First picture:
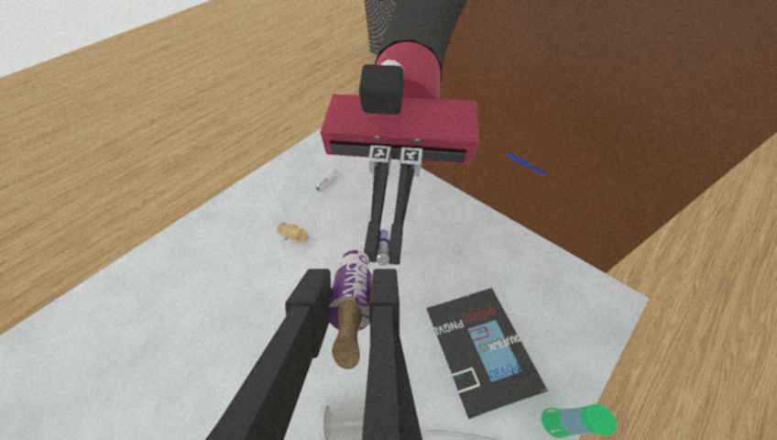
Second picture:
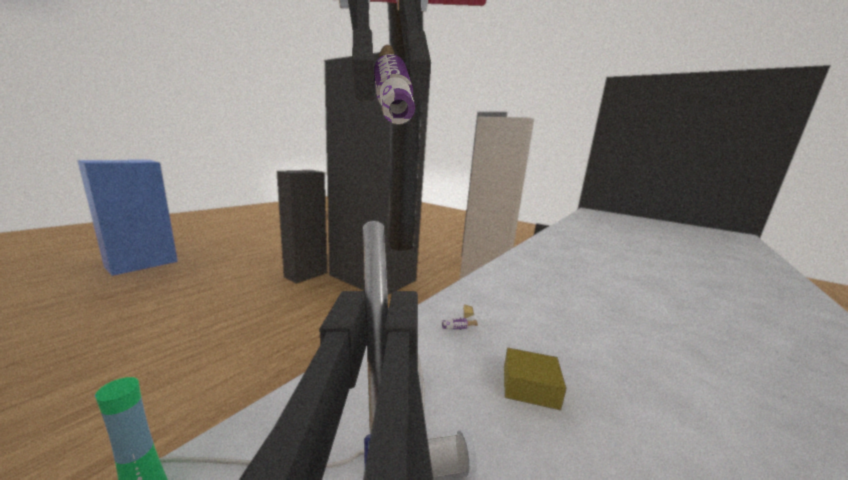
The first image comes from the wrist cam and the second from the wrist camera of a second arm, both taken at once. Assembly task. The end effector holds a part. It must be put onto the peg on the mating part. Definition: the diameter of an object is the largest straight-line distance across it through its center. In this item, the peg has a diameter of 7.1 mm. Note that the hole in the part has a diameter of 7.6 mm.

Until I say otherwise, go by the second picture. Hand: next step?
Tilt the part's rear end 3.1° to the right and 19.0° toward the viewer, pivoting on its leading end. Shift the part 11.9 mm to the left and 7.4 mm away from the viewer. Then push it straight on.
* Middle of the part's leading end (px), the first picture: (355, 262)
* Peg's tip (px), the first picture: (382, 260)
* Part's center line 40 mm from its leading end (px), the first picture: (348, 329)
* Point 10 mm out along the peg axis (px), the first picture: (382, 263)
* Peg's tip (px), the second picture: (373, 224)
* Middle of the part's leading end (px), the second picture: (398, 109)
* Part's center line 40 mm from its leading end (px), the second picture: (388, 66)
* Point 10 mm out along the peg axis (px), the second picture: (372, 199)
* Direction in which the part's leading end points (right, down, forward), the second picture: [0.15, 0.76, -0.64]
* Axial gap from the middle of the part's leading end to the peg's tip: 44.1 mm
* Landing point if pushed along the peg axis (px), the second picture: (407, 213)
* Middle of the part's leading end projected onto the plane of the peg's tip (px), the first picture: (362, 246)
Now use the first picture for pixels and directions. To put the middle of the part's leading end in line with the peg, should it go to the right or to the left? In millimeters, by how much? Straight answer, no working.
Right, 11.6 mm
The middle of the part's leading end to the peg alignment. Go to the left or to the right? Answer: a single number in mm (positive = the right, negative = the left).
11.6
